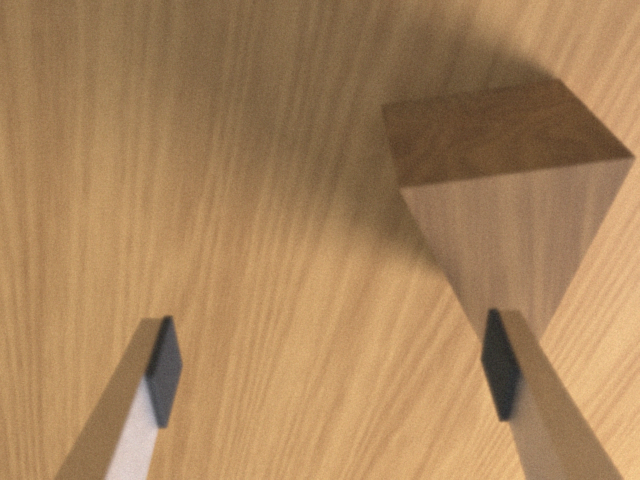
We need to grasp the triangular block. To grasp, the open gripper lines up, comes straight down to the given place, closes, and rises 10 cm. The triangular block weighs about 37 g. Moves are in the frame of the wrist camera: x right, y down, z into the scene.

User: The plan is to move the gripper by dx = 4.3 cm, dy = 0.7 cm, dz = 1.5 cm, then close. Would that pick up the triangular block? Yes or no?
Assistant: Yes

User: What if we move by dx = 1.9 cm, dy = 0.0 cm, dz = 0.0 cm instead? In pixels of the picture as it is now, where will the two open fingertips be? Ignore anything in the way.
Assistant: (266, 340) and (571, 333)
